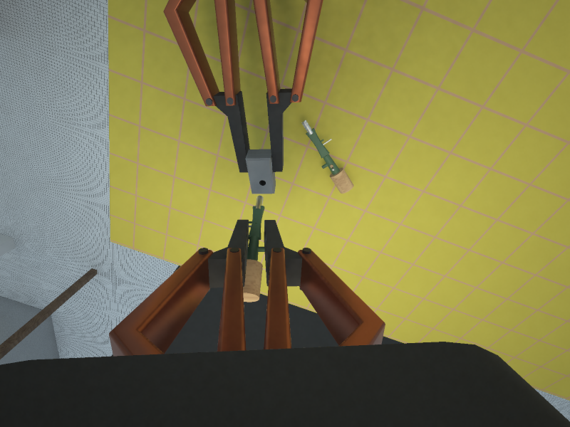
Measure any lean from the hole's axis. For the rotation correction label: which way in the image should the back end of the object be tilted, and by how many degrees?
Left, 3°

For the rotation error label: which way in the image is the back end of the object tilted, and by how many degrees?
Right, 3°

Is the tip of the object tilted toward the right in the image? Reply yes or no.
no

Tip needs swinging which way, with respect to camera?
Away from the camera.

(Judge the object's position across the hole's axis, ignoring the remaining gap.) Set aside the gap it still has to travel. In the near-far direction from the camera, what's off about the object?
It's too far from the camera.
